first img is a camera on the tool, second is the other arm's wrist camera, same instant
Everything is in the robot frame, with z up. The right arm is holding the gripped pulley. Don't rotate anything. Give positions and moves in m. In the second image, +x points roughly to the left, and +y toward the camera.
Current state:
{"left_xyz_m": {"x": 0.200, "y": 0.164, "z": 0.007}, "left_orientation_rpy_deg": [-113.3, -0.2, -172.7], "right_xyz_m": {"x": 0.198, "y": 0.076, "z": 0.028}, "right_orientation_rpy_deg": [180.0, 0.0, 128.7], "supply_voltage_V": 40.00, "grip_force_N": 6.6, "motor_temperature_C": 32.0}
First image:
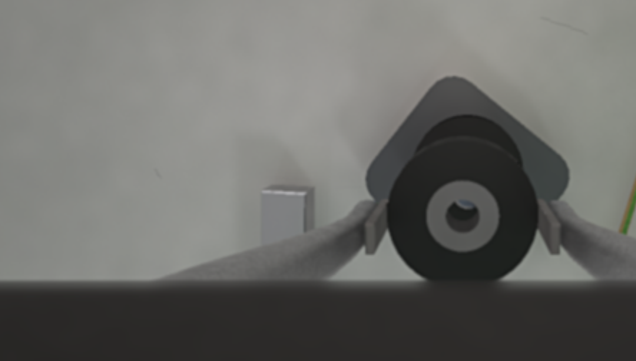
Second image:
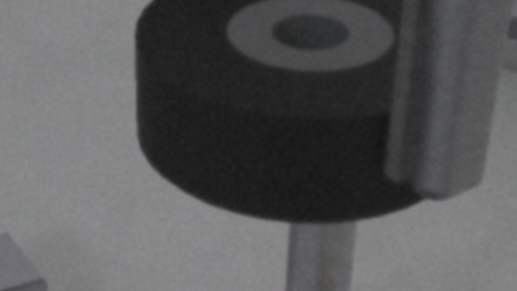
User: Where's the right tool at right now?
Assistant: {"x": 0.198, "y": 0.076, "z": 0.028}

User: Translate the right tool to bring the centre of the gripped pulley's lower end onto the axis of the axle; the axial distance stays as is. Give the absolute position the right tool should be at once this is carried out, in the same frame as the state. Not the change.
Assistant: {"x": 0.195, "y": 0.075, "z": 0.028}
